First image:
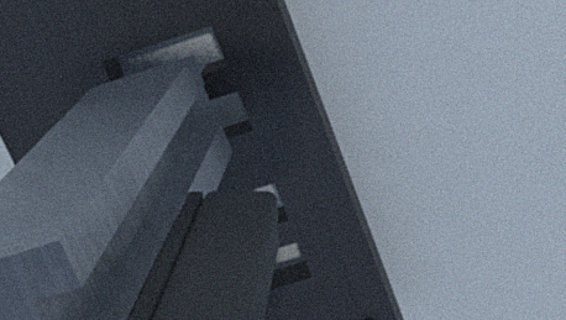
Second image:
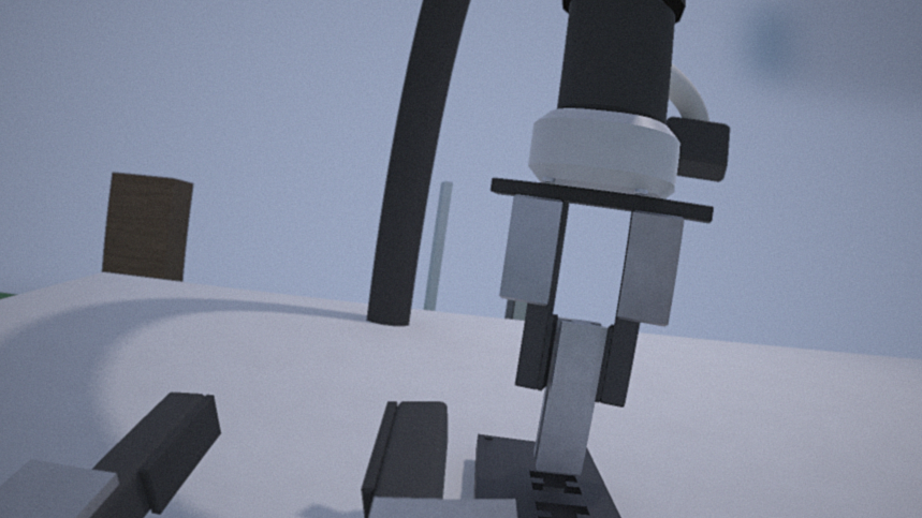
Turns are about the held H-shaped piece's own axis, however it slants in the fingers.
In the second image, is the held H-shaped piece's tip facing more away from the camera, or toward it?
Away
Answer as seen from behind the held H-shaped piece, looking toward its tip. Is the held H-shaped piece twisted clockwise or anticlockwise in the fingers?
Anticlockwise
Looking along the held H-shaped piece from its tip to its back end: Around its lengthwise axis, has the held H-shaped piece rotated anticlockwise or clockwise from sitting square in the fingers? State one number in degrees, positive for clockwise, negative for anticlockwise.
18.4
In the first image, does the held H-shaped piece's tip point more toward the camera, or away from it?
Away
